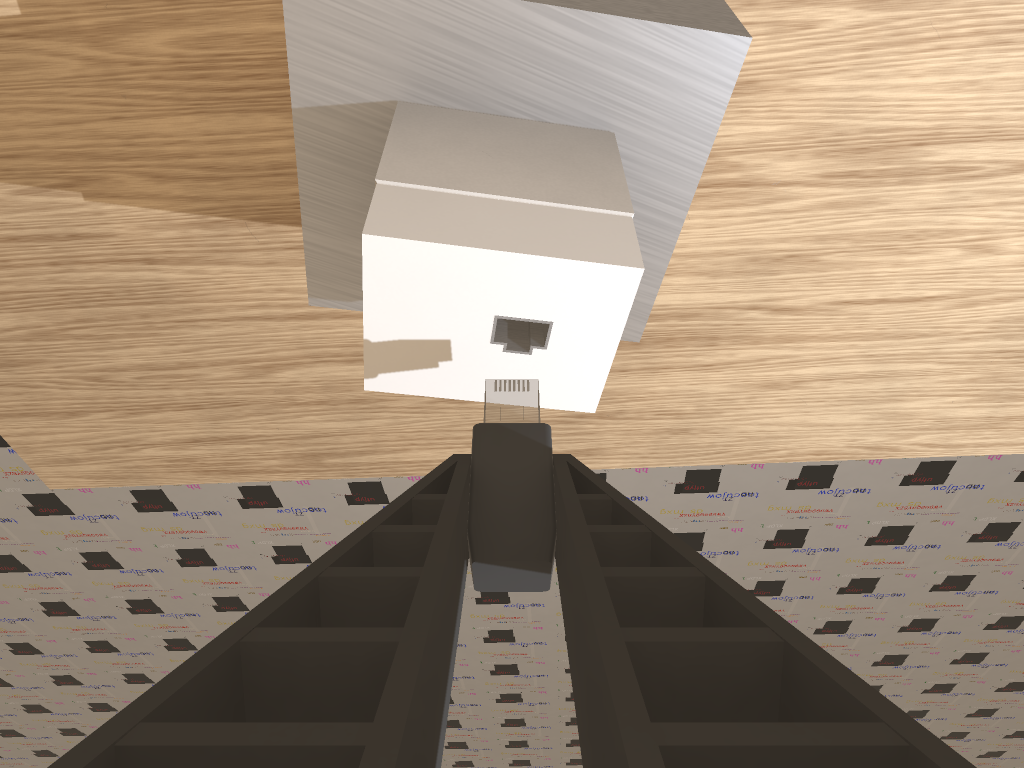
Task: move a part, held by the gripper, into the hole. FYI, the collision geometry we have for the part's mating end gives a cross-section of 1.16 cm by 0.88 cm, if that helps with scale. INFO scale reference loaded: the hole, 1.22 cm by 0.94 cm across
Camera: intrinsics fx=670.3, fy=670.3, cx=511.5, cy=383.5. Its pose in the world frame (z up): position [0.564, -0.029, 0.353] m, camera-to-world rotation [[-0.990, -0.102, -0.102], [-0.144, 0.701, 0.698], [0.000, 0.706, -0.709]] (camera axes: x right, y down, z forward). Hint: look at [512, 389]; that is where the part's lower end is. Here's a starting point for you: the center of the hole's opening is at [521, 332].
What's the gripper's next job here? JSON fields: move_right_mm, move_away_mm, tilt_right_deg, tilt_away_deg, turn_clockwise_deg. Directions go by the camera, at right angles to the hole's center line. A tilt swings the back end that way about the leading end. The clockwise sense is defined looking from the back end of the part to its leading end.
{"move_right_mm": 2.2, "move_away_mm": -2.7, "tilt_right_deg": 0, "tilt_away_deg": 0, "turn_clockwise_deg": 8}

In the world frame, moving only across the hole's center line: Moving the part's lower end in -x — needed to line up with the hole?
yes

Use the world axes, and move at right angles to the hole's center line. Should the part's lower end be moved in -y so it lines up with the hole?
yes

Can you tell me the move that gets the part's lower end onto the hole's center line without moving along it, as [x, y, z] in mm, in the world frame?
[-1.8, -3.0, 0.0]

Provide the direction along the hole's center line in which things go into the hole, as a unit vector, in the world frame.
[0.00, 0.00, -1.00]
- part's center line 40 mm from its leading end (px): [512, 548]
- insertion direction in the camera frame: [0.00, -0.71, 0.71]
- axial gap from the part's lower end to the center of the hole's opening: 0.0159 m
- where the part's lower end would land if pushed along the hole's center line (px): [512, 341]
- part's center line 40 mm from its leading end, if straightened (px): [512, 548]
